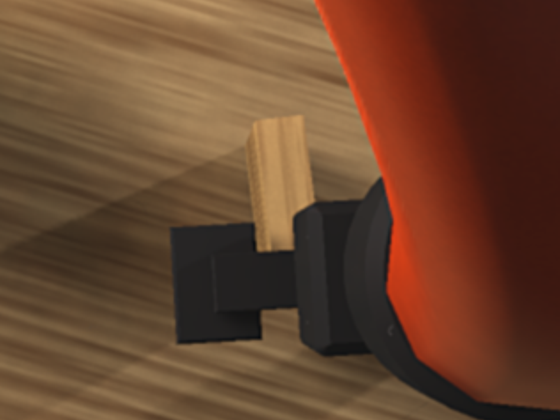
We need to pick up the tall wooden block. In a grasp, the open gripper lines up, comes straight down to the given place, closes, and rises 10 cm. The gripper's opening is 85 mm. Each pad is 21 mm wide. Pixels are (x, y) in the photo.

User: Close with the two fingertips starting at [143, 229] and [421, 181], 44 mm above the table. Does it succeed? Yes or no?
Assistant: Yes
